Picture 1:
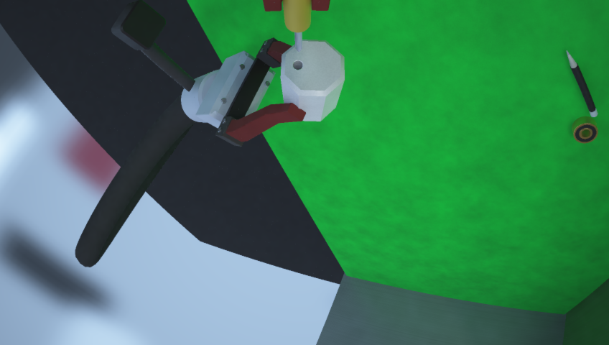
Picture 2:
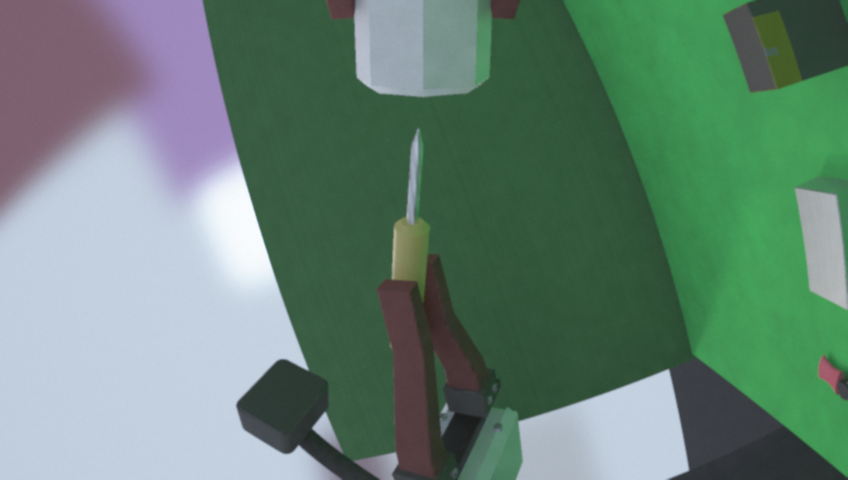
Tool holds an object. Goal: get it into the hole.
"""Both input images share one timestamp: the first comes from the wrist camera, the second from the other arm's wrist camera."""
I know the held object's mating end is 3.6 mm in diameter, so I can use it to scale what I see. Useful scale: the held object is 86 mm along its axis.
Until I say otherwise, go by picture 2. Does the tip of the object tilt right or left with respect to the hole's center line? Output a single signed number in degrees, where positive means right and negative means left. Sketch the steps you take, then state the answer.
Tip at [418, 128]
30 mm back along its center line: [412, 220]
If it were straight, that would be at [419, 221]
The difference has a component of 6.7 px left
At about 3.21 px/mm, that's 6.7 / 3.21 = 2.1 mm
Its rear end leans asin(2.1 / 30) = 4° that way, so its tip points right
Answer: 4

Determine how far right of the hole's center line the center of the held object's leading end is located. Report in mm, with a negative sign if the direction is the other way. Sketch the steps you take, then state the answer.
Tip at [418, 128], hole at [410, 89]
Gap along the axis ≈ 11.4 mm
Pushed straight in, it lands at [418, 89]
Its miss has a component of 8.1 px right
Scale that way ≈ 3.64 px/mm
Offset = 8.1 / 3.64 = 2.2 mm
Answer: 2.2

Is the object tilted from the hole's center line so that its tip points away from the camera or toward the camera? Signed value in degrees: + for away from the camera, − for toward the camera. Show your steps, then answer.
Tip at [418, 128]
30 mm back along its center line: [412, 220]
If it were straight, that would be at [419, 221]
The difference has a component of 0.8 px away from the camera
At about 1.53 px/mm, that's 0.8 / 1.53 = 0.5 mm
Its rear end leans asin(0.5 / 30) = 1° that way, so its tip points toward the camera
Answer: -1
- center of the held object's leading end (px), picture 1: [299, 51]
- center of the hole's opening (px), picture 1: [297, 64]
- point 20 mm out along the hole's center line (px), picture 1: [297, 47]
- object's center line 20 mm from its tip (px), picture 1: [298, 34]
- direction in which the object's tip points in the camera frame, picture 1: [0.00, 0.07, 1.00]
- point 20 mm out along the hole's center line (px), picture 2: [411, 156]
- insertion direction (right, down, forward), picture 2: [0.00, -0.86, -0.51]
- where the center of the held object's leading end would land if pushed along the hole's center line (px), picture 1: [299, 61]

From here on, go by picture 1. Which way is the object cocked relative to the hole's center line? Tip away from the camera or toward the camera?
away

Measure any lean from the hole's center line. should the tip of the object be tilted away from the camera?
no
